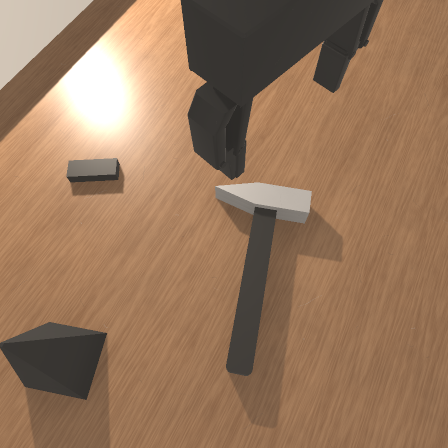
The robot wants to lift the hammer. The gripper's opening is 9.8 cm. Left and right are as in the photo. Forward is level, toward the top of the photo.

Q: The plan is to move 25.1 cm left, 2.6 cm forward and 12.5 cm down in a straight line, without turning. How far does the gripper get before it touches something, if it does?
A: All the way
